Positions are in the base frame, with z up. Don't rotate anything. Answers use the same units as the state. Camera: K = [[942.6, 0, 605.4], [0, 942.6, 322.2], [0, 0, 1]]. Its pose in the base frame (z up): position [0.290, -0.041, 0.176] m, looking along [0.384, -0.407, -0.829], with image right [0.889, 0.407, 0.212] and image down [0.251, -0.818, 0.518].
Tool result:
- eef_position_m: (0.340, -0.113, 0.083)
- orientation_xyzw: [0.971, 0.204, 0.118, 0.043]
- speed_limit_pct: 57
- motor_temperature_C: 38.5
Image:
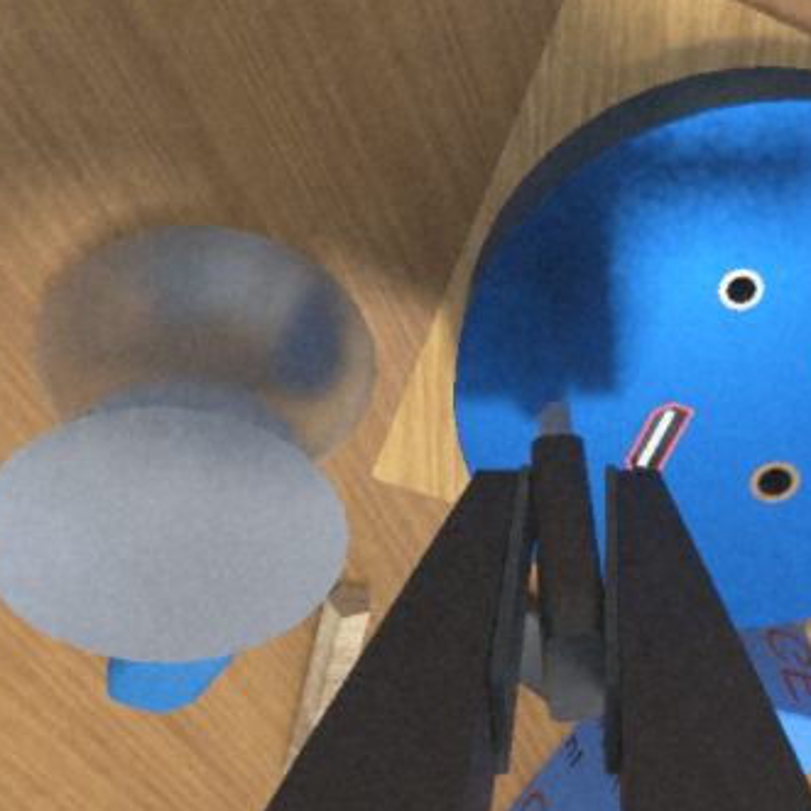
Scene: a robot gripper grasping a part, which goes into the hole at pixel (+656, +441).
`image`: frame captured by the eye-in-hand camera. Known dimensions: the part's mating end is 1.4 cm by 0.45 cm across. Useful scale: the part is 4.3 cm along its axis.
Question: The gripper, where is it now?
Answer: (0.340, -0.113, 0.083)

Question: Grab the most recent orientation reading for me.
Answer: [0.971, 0.204, 0.118, 0.043]

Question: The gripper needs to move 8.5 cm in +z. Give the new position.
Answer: (0.340, -0.113, 0.168)

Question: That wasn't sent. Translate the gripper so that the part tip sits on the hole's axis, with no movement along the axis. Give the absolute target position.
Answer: (0.358, -0.114, 0.086)
